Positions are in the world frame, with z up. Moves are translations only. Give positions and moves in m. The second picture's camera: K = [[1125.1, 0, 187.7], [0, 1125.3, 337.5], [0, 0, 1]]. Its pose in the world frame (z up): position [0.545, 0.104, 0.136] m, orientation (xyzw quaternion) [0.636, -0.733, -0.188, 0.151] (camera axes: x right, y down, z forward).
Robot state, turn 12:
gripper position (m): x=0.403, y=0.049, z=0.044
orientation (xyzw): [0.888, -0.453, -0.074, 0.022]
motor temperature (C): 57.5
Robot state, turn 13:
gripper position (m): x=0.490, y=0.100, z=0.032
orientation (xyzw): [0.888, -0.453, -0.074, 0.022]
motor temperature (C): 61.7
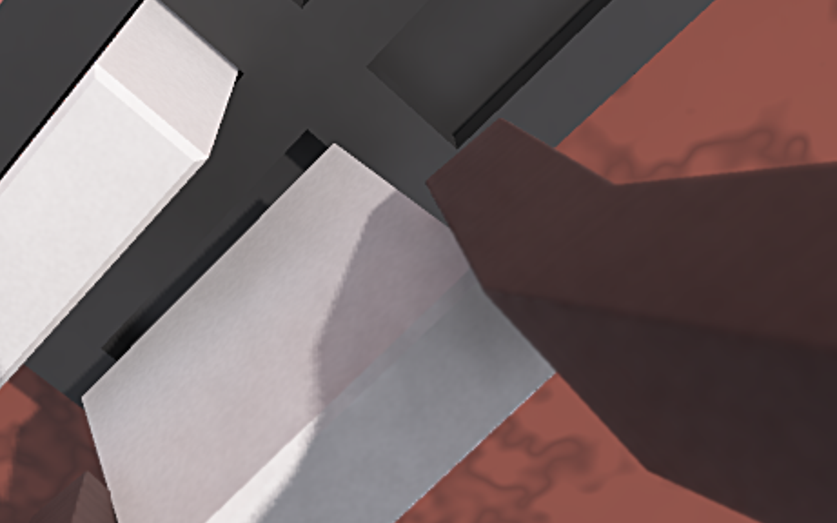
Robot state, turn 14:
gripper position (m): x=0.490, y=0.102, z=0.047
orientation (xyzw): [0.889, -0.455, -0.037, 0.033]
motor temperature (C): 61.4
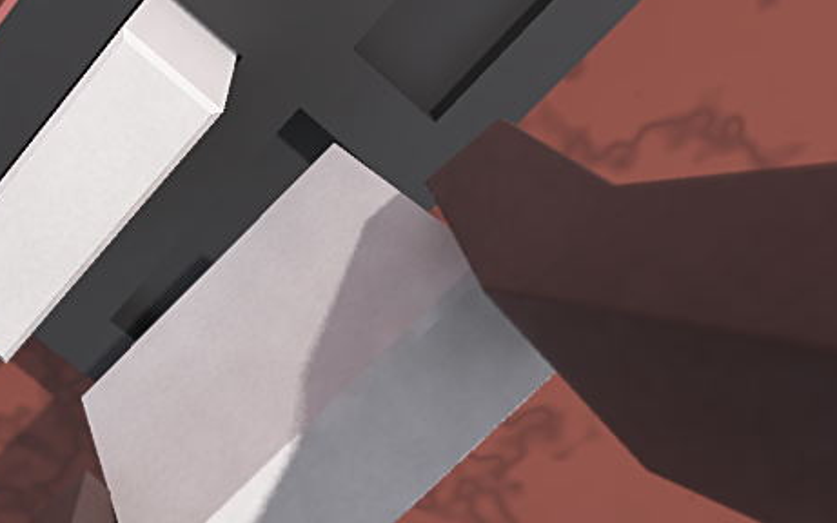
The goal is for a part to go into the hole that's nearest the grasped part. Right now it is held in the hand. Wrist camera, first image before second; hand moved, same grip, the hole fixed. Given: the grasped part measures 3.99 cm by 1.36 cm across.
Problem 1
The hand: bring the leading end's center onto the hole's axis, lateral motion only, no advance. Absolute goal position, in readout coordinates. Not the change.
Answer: x=0.486, y=0.104, z=0.047

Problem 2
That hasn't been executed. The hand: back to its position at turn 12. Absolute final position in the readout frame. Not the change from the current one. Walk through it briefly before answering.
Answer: Now at x=0.490, y=0.102, z=0.047
Move by x=-0.087, y=-0.053, z=-0.003
x: 0.490 - 0.087 = 0.403
y: 0.102 - 0.053 = 0.049
z: 0.047 - 0.003 = 0.044
Answer: x=0.403, y=0.049, z=0.044
